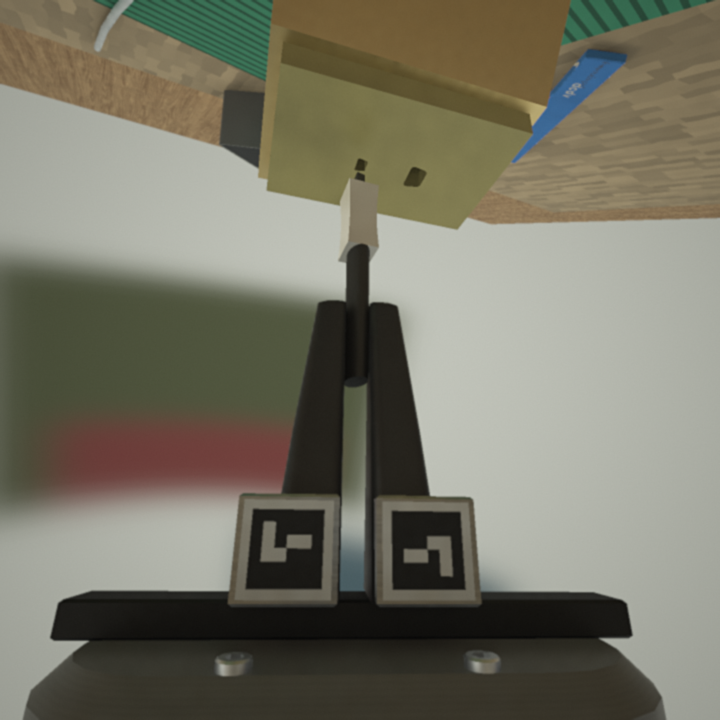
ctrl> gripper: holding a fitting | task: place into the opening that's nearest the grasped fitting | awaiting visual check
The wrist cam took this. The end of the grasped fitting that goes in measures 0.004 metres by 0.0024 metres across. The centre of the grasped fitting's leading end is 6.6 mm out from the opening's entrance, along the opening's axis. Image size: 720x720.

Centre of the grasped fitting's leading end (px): (359, 177)
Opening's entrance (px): (361, 165)
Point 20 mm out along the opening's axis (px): (360, 224)
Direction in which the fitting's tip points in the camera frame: [0.01, -0.94, 0.35]
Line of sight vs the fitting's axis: 46°
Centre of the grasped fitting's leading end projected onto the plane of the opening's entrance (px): (359, 158)
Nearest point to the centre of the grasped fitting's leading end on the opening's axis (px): (360, 184)

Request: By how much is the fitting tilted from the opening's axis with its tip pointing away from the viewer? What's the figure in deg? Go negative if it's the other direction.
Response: 0

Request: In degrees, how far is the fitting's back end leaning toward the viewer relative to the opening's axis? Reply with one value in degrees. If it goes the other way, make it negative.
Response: 0

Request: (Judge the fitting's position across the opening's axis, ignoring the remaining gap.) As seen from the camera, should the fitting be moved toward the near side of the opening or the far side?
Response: far

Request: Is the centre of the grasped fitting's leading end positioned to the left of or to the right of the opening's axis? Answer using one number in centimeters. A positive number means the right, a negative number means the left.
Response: -0.1

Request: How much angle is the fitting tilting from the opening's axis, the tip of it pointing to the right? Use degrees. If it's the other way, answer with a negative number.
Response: 0
